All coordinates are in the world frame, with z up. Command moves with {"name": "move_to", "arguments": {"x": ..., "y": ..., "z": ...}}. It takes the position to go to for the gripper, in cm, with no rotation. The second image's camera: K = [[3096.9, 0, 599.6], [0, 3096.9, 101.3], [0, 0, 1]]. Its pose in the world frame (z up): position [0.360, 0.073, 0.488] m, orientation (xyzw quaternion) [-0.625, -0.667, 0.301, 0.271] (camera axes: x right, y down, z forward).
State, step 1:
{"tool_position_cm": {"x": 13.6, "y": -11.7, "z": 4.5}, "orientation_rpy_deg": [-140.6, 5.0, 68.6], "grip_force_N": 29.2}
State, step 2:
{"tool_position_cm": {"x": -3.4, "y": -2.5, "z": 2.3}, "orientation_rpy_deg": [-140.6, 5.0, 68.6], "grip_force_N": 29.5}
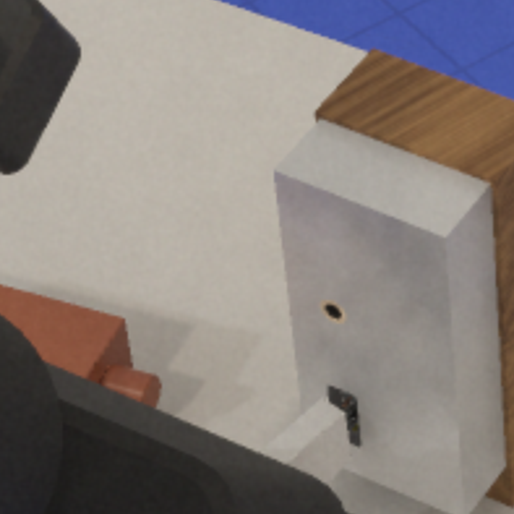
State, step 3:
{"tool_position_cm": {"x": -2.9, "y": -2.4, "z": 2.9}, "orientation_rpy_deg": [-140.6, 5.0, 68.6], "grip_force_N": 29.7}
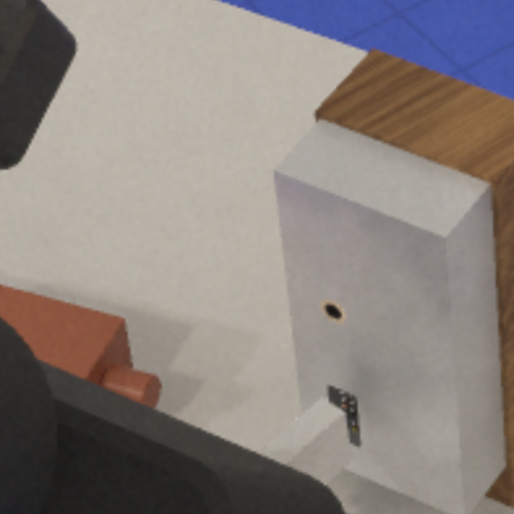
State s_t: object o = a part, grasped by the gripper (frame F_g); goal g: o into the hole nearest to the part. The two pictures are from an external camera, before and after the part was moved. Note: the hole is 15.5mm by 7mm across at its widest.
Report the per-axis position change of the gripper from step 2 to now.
{"x": 0.5, "y": 0.1, "z": 0.6}
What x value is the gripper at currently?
-2.9
